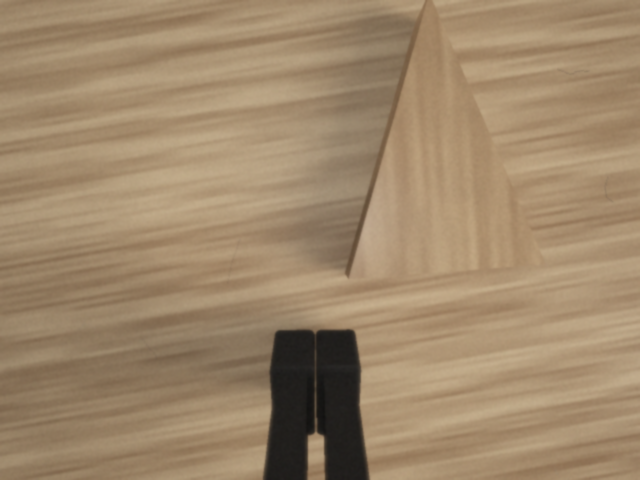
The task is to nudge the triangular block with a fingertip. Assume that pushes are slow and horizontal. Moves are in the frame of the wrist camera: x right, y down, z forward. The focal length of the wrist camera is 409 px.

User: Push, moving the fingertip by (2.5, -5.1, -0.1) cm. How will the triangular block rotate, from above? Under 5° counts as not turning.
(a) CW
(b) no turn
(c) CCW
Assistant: a

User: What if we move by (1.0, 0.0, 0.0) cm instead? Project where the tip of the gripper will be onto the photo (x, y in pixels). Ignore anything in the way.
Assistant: (352, 362)

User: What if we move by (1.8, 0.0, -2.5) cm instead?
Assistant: (405, 400)

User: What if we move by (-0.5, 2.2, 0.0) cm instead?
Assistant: (297, 445)

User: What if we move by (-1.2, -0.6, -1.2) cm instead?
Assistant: (263, 354)
